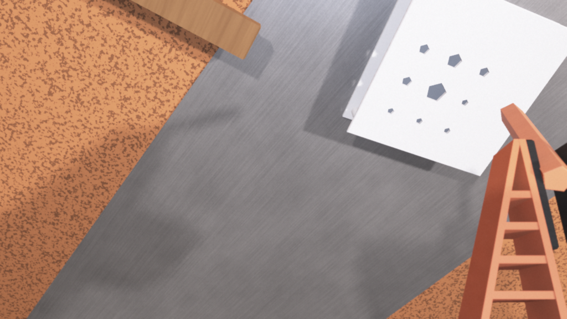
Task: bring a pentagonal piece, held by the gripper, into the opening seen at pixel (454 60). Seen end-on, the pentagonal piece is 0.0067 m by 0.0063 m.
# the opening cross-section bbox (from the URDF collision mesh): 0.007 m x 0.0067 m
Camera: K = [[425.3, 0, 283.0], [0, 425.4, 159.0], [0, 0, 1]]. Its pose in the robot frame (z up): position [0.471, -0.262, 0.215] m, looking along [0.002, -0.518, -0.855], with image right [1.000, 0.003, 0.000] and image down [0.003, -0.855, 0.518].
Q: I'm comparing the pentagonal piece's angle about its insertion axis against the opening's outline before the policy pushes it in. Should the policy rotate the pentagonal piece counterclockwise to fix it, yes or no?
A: No.
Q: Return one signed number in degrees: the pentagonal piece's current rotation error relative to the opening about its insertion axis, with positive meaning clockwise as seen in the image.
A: -20
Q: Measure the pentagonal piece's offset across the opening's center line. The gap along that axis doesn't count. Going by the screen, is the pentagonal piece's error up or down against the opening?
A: The error is up on the screen.
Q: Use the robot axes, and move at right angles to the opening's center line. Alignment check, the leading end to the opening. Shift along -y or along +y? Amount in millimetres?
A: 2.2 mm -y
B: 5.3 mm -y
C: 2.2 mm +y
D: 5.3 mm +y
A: B
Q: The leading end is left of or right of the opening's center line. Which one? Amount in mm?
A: left, 6.7 mm
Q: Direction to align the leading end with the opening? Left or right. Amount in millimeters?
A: right, 6.7 mm
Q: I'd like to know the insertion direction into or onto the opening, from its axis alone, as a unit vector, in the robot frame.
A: [0.00, 0.00, -1.00]
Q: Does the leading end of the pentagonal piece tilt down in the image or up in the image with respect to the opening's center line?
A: down
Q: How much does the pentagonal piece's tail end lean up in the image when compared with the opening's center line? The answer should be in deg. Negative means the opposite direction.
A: 5
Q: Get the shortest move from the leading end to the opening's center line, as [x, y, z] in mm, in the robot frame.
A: [6.7, -5.3, 0.0]
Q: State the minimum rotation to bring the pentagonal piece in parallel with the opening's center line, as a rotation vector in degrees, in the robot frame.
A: [5, 14, 0]
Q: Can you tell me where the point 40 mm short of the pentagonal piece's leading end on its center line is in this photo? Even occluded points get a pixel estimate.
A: (548, 166)
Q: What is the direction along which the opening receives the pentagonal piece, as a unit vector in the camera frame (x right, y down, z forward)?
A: [0.00, -0.52, 0.86]
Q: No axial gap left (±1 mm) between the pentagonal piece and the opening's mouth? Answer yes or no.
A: no
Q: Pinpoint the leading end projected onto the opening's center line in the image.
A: (526, 127)
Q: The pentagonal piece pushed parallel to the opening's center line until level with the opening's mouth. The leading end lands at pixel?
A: (442, 49)
